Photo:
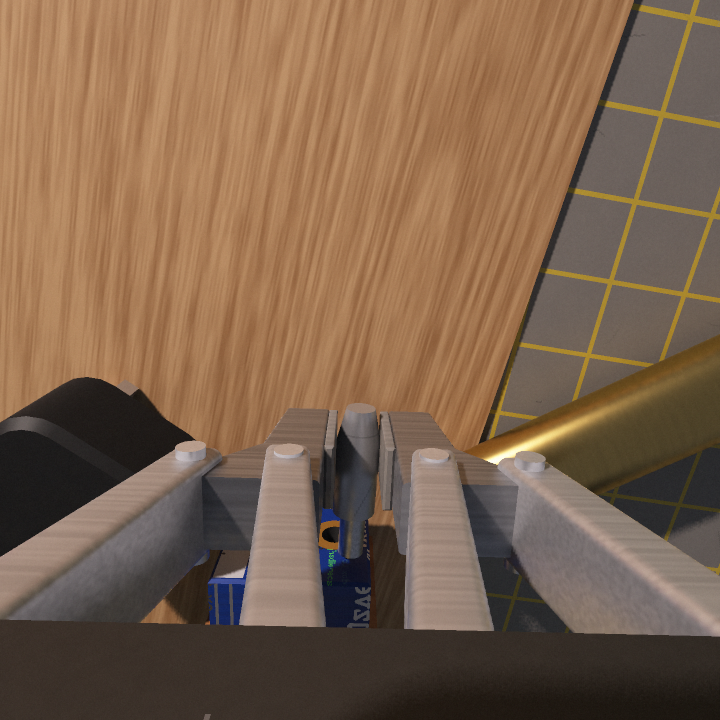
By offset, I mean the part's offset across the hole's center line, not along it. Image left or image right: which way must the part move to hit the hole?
Image left
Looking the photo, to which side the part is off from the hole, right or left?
Right
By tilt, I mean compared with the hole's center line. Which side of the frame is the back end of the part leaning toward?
Right
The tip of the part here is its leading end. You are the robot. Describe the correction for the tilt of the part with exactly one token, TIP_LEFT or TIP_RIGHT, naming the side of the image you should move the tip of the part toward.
TIP_RIGHT
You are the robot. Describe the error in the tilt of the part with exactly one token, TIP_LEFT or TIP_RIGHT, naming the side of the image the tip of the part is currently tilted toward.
TIP_LEFT
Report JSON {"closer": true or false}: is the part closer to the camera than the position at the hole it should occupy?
{"closer": true}
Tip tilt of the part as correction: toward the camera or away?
As correction, the tip should be tilted 2° away from the camera.
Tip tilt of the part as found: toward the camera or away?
As found, the tip is tilted 2° toward the camera.
